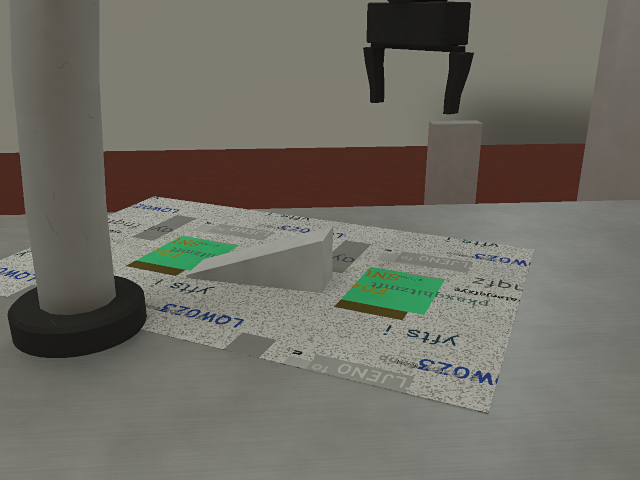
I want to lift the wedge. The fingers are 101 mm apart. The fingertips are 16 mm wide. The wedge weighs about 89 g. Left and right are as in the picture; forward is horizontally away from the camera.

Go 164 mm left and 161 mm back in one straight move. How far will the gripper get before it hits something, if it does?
All the way
